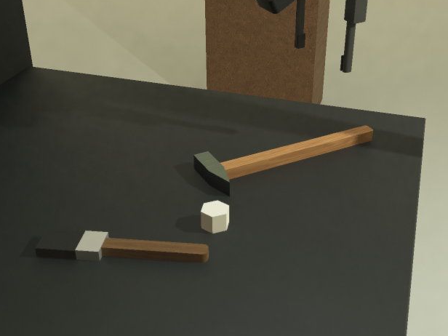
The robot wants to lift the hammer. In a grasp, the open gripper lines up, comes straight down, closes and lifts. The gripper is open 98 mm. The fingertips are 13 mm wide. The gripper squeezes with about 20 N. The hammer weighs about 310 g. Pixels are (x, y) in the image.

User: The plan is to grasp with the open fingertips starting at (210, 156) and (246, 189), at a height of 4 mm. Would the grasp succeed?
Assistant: Yes
